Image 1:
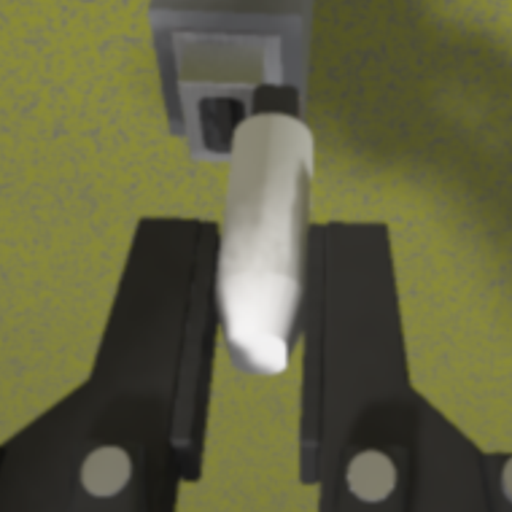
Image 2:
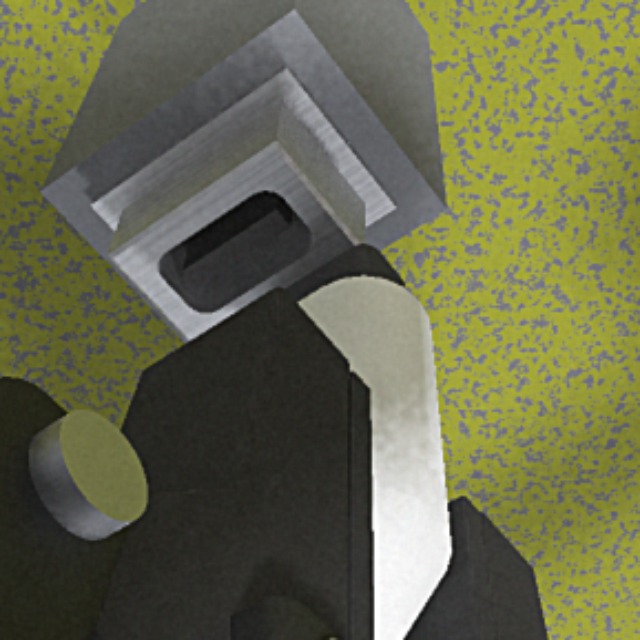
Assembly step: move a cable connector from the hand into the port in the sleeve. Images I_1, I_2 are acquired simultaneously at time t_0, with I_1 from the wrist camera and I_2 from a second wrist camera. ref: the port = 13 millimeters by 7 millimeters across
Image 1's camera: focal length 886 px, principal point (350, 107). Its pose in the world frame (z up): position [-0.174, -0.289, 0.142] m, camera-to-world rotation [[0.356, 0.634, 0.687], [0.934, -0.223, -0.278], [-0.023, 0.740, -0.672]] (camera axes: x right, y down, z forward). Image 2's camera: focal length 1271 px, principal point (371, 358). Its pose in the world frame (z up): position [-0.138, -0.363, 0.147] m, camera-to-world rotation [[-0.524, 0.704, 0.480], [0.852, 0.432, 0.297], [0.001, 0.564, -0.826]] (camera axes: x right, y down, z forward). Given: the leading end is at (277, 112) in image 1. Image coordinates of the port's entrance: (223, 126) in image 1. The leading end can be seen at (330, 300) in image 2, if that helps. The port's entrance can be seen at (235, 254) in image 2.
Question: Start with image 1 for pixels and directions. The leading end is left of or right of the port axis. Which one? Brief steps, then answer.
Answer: Leading end at (277, 112), port at (223, 126)
Gap along the axis ≈ 0.2 mm
Pushed straight in, it lands at (277, 111)
Its miss has a component of 51.1 px right
Scale that way ≈ 6.73 px/mm
Offset = 51.1 / 6.73 = 7.6 mm
Answer: Right
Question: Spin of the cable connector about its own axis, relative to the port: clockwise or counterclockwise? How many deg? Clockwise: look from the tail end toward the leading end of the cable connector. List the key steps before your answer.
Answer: Across its leading end, its midline runs from (254, 112) to (299, 113)
Matched to the port, that would run from (254, 112) to (299, 113)
So it's rolled about 0°
Answer: 0°
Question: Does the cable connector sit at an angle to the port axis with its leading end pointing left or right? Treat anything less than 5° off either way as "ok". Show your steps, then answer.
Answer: Leading end at (277, 112)
30 mm back along its center line: (262, 291)
If it were straight, that would be at (258, 291)
The difference has a component of 4.5 px right
At about 8.01 px/mm, that's 4.5 / 8.01 = 0.6 mm
Its tail end leans asin(0.6 / 30) = 1° that way, so its leading end points left
Answer: ok
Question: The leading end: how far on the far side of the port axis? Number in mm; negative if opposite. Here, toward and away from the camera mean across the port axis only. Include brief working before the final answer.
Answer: Image 1: leading end at (277, 112), port at (223, 126)
Image 2: leading end at (330, 300), port at (235, 254)
Let g be the gap along the axis, d the offset away from image 1's camera, and s the offset to the right in image 1
s ≈ 7.6 mm
In image 1 it looks -3.2 mm out along the axis: 0.76 g + 0.65 d - 0.02 s = -3.2
In image 2 it looks 8.6 mm across the axis (right is positive): -0.77 d + 0.64 s = 8.6
Solving: g = 0.1 mm, d = -4.9 mm
Answer: -4.9
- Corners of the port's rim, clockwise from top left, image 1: (196, 96), (244, 98), (248, 154), (204, 152)
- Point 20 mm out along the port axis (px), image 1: (206, 237)
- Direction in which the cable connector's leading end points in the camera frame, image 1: [0.00, -0.74, 0.67]
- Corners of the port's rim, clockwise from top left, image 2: (148, 263), (270, 182), (322, 244), (202, 320)
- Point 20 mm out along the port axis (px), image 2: (210, 394)
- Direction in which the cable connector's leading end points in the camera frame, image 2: [-0.01, -0.58, 0.82]
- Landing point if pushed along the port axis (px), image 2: (330, 299)
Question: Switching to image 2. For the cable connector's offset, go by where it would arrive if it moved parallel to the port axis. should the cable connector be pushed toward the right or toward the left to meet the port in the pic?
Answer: toward the left
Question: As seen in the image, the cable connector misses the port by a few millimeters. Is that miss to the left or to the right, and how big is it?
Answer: To the right, 8.4 mm
